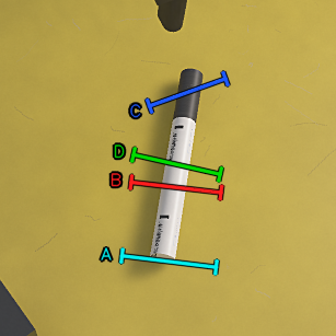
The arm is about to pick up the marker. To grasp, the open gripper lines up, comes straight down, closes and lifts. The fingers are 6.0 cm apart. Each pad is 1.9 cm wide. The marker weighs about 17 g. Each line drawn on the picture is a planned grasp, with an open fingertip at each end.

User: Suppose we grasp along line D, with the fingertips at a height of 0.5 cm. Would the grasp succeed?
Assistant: No.
